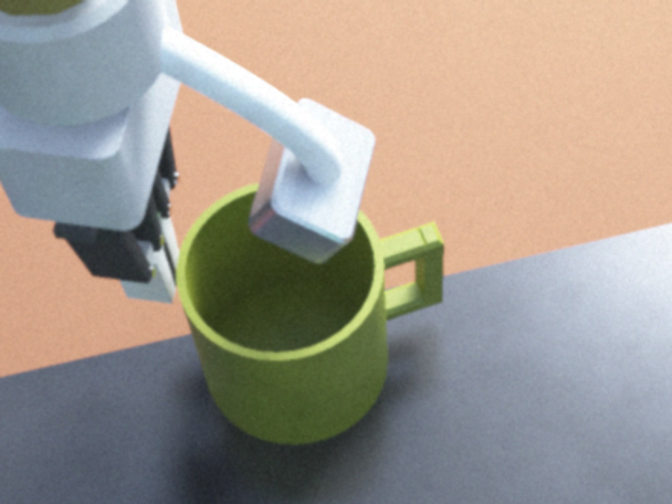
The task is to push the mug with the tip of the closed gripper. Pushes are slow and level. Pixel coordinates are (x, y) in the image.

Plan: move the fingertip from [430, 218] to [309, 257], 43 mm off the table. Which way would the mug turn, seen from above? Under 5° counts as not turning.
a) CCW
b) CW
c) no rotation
a
